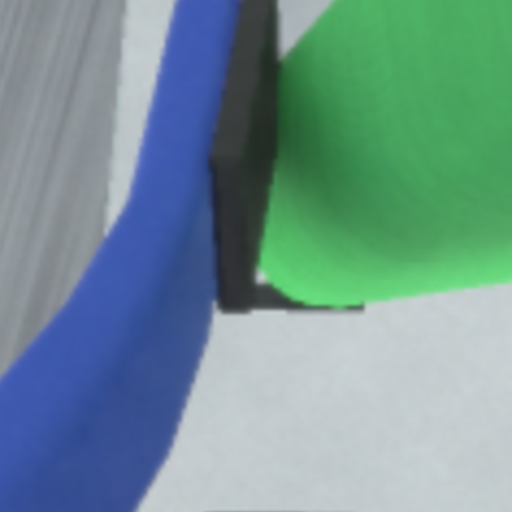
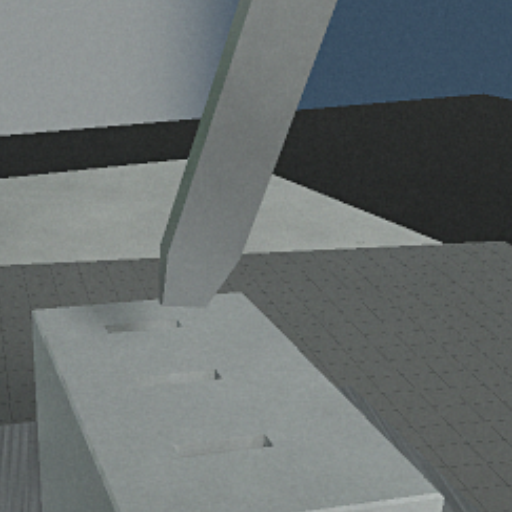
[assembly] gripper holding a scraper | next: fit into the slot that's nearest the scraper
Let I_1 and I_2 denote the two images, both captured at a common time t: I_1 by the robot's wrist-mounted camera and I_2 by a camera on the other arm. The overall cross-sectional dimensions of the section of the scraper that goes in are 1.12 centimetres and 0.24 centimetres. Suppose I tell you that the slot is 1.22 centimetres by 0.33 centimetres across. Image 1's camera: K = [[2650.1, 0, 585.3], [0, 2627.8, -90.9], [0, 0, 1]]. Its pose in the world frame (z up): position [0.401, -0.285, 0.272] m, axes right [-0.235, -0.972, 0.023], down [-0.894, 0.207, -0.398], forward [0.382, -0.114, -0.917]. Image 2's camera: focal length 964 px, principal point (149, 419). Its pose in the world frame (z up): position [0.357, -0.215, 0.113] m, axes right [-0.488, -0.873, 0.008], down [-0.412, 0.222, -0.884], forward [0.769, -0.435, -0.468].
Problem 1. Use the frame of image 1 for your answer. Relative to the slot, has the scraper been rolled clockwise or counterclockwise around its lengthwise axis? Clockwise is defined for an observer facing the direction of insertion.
Counterclockwise
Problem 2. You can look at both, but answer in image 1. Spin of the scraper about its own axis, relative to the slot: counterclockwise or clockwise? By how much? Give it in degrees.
Counterclockwise, 12°
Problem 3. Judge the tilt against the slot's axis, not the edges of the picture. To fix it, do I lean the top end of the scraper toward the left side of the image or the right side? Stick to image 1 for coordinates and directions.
Left side
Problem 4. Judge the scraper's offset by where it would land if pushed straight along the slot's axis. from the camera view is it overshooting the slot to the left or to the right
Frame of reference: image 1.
to the left
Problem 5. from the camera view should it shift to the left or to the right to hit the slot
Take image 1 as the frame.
to the right
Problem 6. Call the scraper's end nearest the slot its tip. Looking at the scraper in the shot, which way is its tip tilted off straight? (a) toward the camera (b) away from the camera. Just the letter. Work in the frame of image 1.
b
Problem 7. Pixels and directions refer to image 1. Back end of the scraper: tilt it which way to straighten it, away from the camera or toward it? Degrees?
Away from the camera, 14°
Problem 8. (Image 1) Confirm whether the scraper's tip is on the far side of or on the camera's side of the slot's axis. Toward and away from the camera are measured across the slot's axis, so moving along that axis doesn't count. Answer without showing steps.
Camera's side
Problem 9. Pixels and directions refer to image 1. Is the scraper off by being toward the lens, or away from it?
Toward the lens, 1.4 mm.
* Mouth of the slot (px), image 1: (293, 291)
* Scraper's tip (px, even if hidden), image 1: (278, 271)
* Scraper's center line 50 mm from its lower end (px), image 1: (400, 194)
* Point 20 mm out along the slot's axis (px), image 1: (272, 223)
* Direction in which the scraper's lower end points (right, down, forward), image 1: [-0.26, 0.23, 0.94]
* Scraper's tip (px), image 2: (182, 304)
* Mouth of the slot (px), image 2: (178, 378)
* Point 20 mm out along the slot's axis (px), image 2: (181, 242)
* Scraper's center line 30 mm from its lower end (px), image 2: (258, 88)
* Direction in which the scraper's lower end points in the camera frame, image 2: [-0.28, 0.80, 0.53]
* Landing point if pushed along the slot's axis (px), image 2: (180, 382)
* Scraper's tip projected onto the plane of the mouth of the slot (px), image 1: (290, 309)
